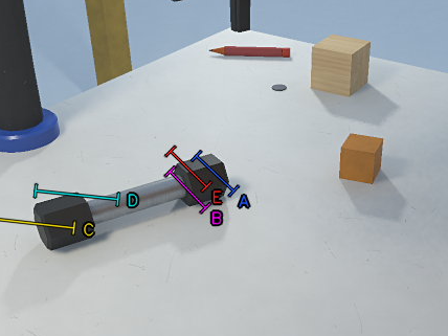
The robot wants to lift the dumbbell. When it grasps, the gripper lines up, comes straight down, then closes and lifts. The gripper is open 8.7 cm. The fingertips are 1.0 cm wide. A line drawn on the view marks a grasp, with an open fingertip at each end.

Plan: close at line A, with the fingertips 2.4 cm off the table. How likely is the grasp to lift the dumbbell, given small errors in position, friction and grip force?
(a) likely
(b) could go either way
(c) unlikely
c
